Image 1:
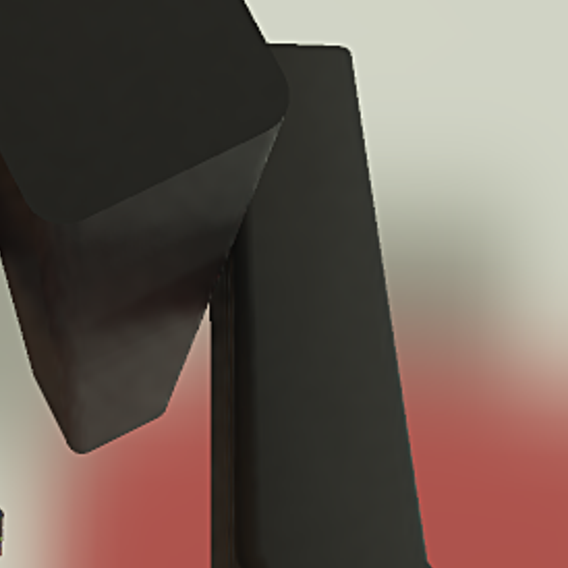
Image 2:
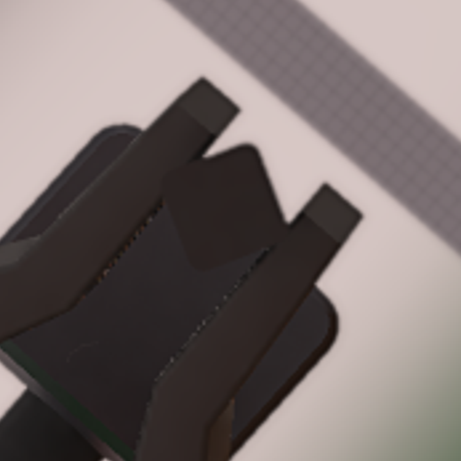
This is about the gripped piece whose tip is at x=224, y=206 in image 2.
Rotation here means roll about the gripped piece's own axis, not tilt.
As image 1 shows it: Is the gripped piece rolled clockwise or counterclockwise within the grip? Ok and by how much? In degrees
28.3 degrees counterclockwise

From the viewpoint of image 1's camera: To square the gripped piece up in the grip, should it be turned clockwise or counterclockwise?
Clockwise
